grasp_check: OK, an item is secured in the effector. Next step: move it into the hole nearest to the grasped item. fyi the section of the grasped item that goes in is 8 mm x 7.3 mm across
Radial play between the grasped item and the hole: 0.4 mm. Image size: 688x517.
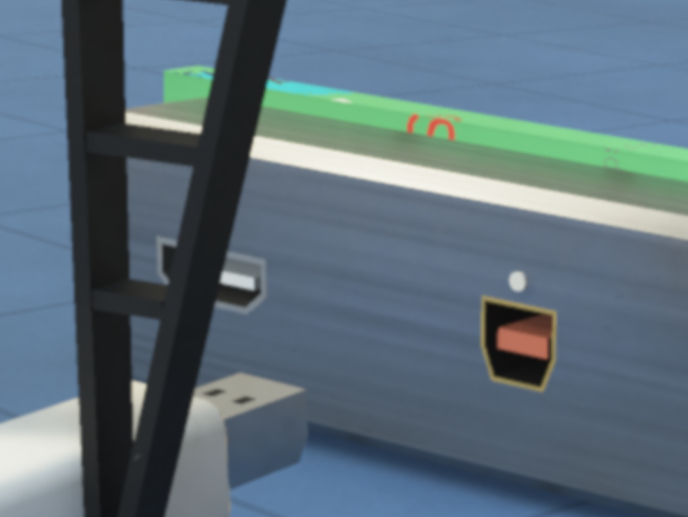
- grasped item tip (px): (276, 418)
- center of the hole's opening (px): (518, 344)
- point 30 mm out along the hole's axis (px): (320, 408)
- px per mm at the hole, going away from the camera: 7.5
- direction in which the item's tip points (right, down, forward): [0.50, -0.26, 0.83]
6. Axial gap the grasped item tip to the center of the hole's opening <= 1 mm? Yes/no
no
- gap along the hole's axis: 35.5 mm
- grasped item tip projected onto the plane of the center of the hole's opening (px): (515, 342)
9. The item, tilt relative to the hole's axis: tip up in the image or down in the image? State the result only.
up
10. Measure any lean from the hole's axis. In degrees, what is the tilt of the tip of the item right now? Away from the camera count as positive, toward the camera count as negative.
-2.3°
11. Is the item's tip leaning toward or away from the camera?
It's leaning toward the camera.
